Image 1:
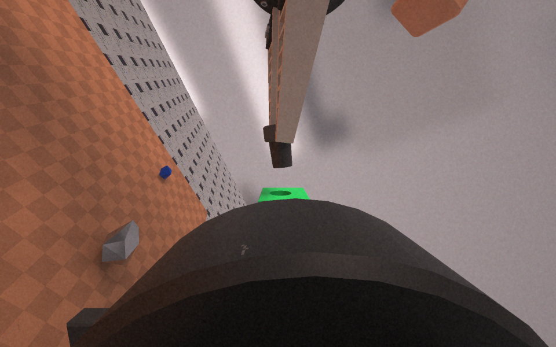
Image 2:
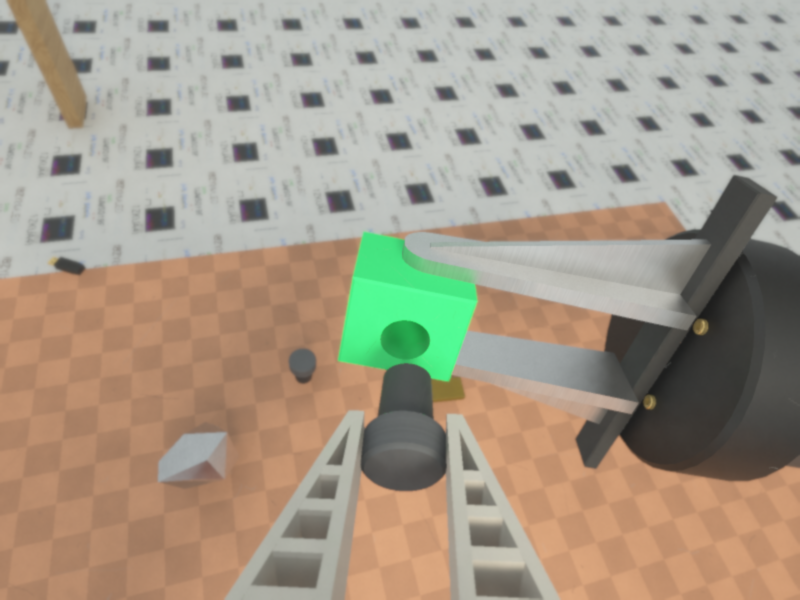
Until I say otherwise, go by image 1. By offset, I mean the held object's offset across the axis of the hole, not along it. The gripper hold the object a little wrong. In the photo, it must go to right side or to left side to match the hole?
Left side
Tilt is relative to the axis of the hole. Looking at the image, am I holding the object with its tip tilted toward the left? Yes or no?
No
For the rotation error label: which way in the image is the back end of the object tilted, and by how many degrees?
Left, 6°
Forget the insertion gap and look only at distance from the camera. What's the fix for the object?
Move it away from the camera.
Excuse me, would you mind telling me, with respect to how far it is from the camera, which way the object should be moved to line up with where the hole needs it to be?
Farther from the camera
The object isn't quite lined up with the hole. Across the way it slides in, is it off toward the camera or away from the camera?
toward
